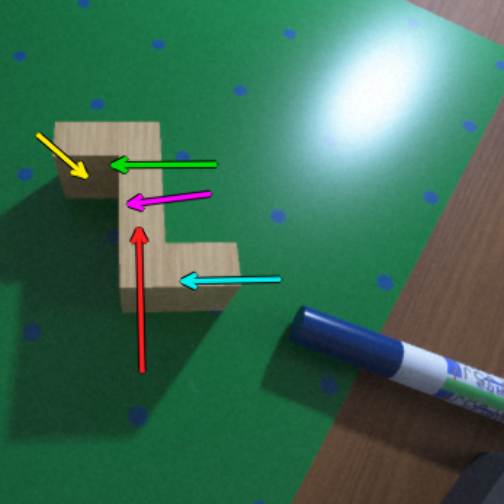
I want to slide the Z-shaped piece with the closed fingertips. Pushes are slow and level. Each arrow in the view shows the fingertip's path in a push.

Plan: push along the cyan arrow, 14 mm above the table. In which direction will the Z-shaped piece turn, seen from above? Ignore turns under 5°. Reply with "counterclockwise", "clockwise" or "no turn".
clockwise
